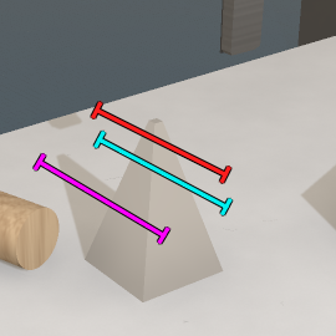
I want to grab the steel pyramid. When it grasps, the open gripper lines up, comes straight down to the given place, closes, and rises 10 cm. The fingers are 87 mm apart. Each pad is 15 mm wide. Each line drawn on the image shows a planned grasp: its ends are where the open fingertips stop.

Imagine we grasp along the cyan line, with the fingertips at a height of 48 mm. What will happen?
It's held firmly, and lifts cleanly.
